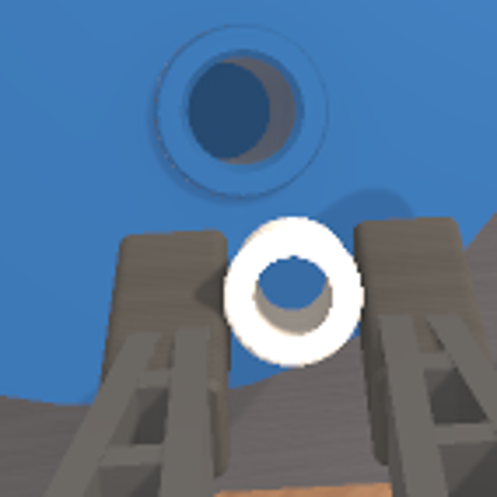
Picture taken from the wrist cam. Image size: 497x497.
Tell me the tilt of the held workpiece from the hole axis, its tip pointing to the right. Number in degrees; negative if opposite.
7

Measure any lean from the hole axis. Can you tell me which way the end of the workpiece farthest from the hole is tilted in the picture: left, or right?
Left

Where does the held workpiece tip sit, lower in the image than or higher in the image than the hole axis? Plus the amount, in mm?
14.4 mm lower

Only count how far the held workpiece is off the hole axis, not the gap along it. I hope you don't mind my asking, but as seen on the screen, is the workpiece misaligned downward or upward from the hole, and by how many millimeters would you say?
Downward, 14.4 mm

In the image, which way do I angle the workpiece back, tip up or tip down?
Tip up

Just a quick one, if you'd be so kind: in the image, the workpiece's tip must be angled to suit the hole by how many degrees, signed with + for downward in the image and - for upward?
-2°

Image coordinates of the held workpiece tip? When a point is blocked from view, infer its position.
(292, 275)

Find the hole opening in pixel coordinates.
(242, 111)

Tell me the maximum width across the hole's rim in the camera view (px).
108

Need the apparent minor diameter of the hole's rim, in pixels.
107

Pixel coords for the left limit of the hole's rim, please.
(188, 111)

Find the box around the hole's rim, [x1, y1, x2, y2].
[188, 57, 296, 165]

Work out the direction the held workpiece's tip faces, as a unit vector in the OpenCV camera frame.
[-0.07, 0.07, 0.99]

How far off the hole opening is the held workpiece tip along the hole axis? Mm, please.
Can't tell exactly when looking along the axis: roughly 31 to 54 mm. A side view would settle it.

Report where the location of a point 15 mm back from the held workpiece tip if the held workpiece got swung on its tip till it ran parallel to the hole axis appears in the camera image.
(314, 291)

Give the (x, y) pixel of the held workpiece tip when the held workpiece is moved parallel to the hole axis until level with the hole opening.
(245, 244)
